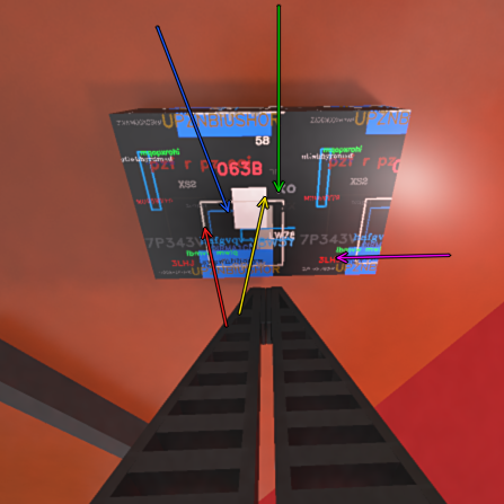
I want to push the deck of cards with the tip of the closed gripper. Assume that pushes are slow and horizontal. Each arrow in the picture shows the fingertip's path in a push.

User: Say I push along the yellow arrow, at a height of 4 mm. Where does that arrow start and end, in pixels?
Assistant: From (239, 313) to (264, 197)

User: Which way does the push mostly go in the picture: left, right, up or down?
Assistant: up

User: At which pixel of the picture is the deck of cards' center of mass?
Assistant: (264, 196)

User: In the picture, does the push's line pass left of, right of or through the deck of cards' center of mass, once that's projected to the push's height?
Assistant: Through it

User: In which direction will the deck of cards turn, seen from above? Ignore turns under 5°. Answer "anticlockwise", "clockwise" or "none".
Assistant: none
